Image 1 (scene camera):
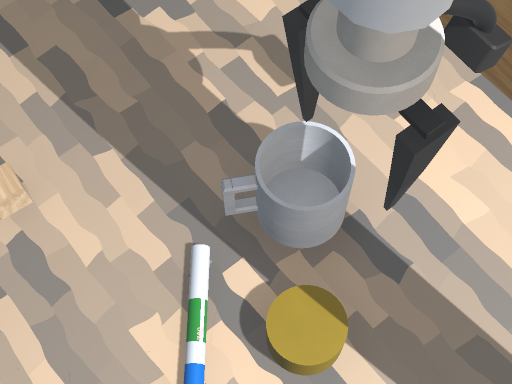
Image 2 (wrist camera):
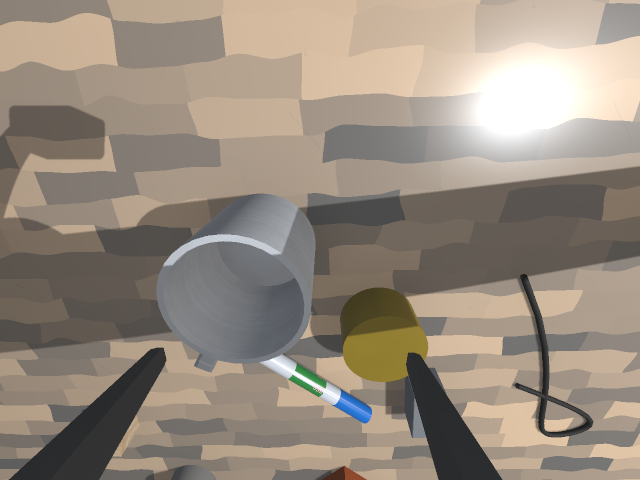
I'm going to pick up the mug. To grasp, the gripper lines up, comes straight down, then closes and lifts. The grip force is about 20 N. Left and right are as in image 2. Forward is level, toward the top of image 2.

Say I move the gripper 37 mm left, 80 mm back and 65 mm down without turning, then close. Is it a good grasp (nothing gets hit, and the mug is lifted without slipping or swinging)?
No.

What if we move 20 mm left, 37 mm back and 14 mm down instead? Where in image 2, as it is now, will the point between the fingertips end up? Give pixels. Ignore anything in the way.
(249, 395)

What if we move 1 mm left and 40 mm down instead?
(293, 293)
